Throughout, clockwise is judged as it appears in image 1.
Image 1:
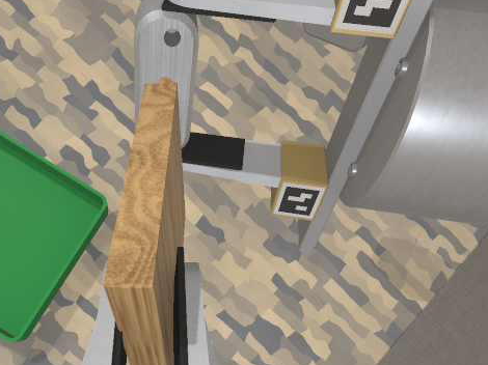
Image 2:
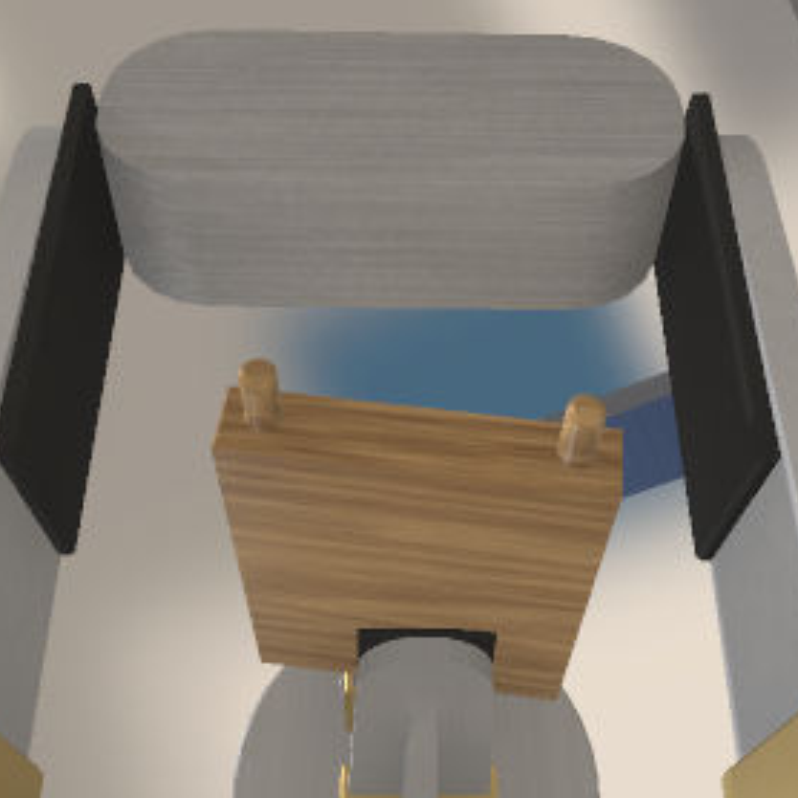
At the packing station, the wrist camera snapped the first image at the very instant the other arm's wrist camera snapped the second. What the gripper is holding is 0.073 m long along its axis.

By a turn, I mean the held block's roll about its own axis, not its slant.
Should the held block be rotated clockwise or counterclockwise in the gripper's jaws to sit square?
clockwise
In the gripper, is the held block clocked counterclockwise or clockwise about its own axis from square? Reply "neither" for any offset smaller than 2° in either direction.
counterclockwise
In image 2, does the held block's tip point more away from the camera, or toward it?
toward
